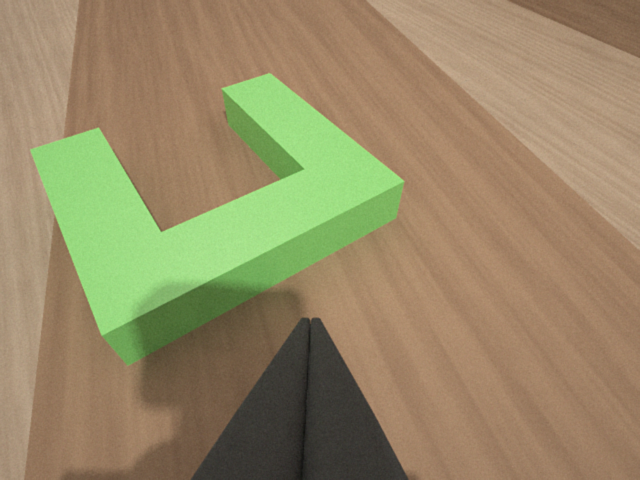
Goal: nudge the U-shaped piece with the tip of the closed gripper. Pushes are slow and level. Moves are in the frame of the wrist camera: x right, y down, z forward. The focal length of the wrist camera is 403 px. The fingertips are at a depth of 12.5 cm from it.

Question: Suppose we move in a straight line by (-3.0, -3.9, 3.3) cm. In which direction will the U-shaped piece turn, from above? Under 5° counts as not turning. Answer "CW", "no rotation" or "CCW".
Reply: no rotation

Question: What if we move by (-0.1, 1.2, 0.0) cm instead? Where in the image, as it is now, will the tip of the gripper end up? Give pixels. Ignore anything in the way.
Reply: (307, 369)
